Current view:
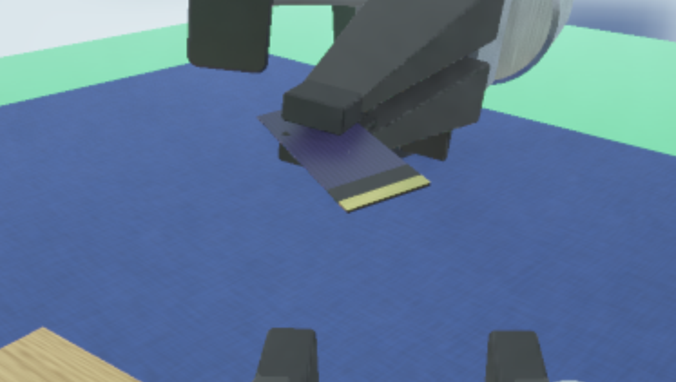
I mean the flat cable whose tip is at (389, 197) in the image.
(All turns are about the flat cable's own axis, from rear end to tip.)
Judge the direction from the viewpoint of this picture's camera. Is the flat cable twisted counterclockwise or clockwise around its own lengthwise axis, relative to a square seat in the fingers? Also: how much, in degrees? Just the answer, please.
Counterclockwise, 13°
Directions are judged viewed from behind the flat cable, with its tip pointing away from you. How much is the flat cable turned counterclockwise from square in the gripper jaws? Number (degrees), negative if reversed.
-13
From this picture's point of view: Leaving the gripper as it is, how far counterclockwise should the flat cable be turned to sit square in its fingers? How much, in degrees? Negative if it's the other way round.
-13
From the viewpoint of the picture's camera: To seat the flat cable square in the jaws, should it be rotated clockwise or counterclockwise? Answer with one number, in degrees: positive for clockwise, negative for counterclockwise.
+13
